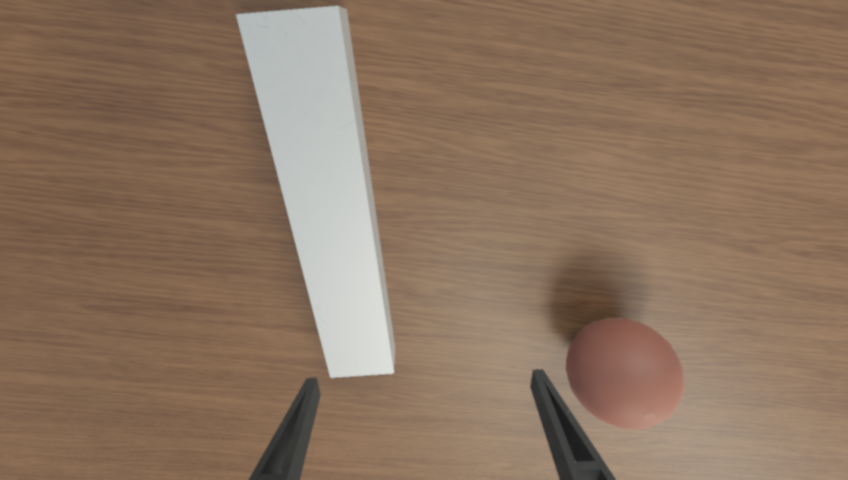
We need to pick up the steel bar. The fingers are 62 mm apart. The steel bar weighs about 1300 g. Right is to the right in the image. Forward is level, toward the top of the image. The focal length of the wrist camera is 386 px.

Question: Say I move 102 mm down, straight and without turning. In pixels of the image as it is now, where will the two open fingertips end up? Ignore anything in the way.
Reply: (361, 230) and (479, 226)

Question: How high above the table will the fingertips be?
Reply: 15 mm

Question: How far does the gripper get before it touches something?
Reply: About 96 mm

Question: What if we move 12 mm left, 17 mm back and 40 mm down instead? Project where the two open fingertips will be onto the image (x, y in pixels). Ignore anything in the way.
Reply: (315, 338) and (469, 332)

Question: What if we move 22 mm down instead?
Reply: (332, 335) and (513, 329)

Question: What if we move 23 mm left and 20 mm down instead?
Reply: (261, 340) and (446, 334)

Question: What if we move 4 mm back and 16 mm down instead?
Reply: (331, 356) and (516, 350)
